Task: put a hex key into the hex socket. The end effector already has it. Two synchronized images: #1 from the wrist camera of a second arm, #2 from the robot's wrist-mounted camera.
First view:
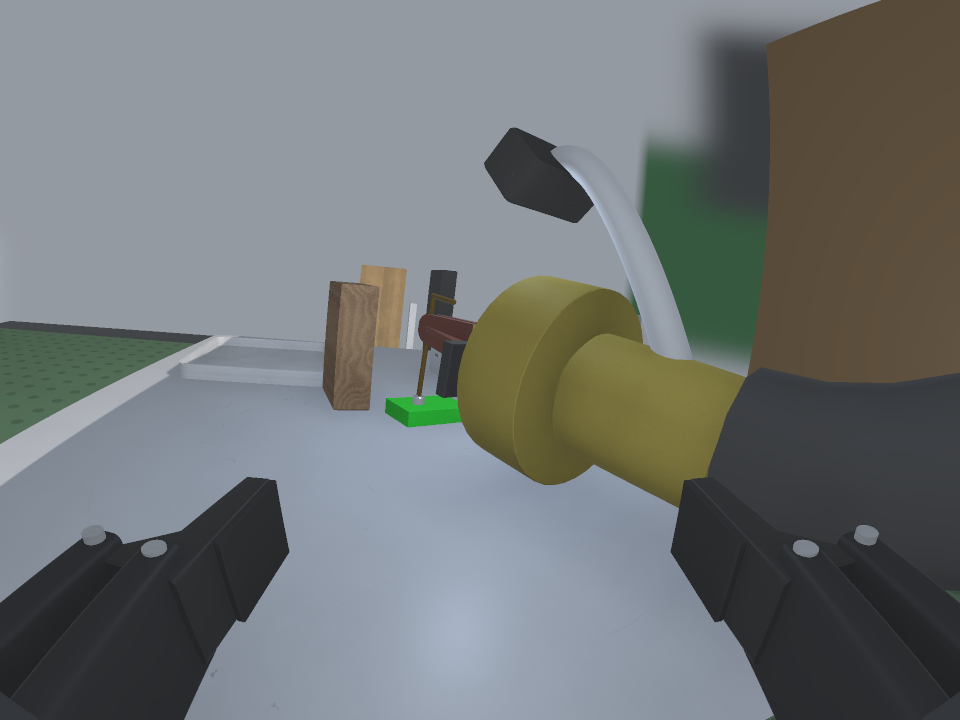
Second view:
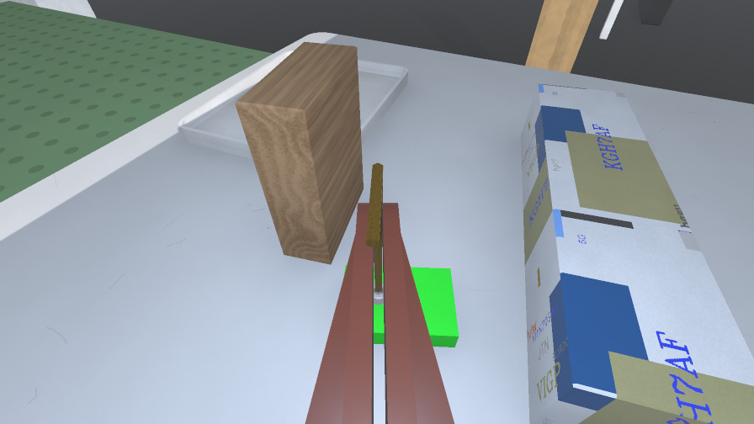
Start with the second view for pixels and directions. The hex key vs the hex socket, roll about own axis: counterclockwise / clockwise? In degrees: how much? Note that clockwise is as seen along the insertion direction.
Can't tell exactly from this view: probably between 11.0° clockwise and 23.0° counterclockwise. A closer look or another angle would help.

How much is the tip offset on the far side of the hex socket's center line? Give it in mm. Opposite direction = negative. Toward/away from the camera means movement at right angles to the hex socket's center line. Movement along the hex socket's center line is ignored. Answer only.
0.0

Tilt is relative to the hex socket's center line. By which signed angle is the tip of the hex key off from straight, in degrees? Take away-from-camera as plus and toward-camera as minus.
+4.8°

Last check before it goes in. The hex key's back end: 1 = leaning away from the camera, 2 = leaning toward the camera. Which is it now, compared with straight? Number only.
2
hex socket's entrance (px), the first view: (418,396)
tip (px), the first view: (418,395)
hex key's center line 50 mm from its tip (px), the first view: (431,313)
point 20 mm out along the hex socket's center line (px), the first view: (422,363)
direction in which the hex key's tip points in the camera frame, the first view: [-0.17, 0.96, 0.22]
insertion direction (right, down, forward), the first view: [-0.12, 0.98, 0.16]
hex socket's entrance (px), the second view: (378,290)
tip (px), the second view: (378,289)
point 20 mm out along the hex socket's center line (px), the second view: (378,257)
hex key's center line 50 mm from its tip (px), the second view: (377,200)
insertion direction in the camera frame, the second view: [0.01, 0.71, 0.71]
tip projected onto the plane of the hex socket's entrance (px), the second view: (378,289)
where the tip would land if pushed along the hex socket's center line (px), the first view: (418,396)
